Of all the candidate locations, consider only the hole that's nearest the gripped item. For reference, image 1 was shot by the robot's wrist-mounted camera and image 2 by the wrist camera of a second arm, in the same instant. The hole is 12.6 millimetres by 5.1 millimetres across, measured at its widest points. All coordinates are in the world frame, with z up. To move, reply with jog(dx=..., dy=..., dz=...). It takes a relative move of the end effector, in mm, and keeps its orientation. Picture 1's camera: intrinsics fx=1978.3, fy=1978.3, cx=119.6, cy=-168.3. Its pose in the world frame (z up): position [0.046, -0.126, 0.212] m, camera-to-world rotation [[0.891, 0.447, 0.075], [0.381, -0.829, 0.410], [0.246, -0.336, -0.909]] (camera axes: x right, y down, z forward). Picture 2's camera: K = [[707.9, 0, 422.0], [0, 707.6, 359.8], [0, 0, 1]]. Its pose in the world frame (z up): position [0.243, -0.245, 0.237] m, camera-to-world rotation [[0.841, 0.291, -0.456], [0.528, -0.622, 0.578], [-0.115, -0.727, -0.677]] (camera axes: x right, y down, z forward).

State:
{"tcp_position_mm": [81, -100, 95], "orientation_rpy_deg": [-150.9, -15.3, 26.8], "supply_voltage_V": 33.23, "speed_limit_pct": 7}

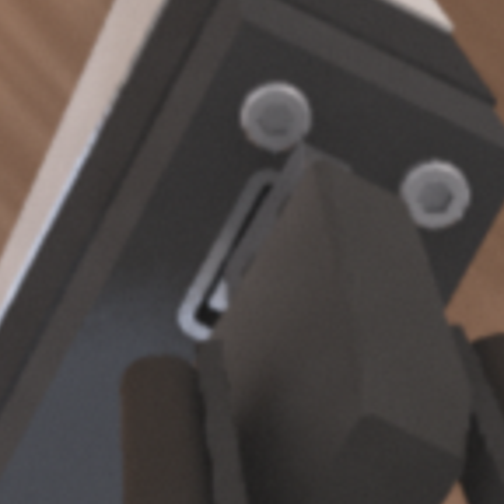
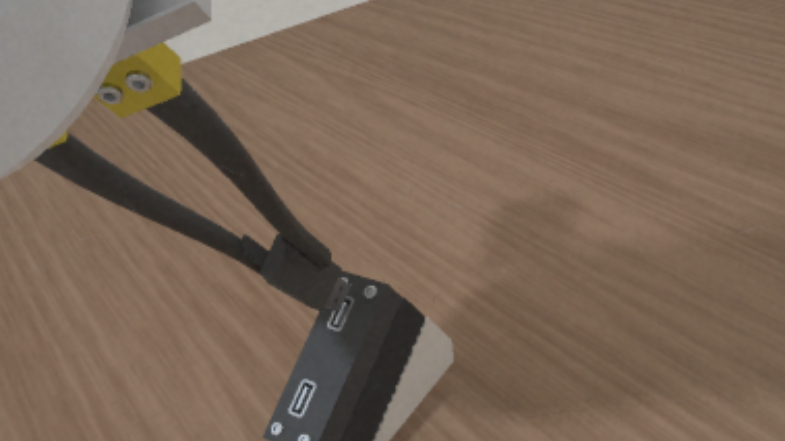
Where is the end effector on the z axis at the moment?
95 mm
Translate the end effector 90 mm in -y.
jog(dx=0, dy=-90, dz=0)
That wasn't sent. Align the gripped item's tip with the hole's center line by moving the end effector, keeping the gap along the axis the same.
jog(dx=0, dy=-4, dz=-3)
